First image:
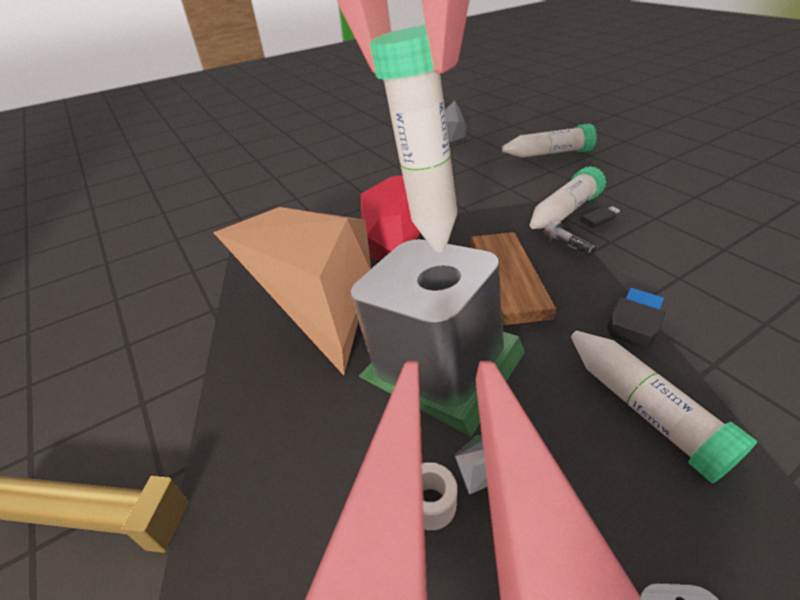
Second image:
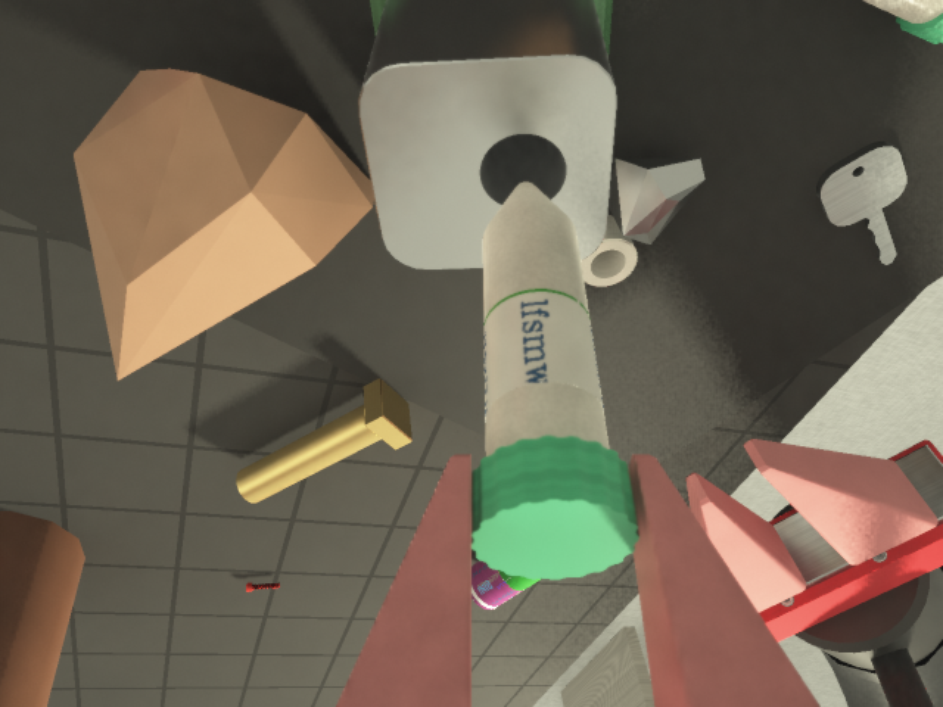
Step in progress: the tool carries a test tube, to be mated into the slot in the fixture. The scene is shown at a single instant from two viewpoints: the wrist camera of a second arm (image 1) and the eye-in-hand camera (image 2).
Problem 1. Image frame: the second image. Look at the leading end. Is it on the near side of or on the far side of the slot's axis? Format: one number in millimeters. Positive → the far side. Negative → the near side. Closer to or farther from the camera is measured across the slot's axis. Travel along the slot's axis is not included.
-3.6

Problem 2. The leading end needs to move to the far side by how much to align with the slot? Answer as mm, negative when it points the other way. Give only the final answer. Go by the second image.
3.6

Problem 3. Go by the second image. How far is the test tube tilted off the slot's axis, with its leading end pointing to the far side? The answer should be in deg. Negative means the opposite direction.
-2.5

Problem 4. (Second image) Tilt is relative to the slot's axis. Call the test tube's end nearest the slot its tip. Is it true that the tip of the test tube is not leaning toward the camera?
No
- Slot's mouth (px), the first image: x=439, y=277
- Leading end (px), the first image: x=439, y=249
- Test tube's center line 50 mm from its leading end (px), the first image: x=421, y=138
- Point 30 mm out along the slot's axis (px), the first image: x=429, y=218
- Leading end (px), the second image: x=525, y=191
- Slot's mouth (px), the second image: x=523, y=173
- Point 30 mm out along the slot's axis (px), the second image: x=526, y=251
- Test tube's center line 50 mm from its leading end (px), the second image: x=539, y=362
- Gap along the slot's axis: 13.0 mm
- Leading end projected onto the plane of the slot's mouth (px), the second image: x=523, y=159
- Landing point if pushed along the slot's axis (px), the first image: x=443, y=273

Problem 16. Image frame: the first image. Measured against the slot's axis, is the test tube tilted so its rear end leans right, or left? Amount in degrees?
Left, 0.5 deg

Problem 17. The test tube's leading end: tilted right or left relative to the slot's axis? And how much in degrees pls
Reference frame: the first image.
Right, 0.5 deg
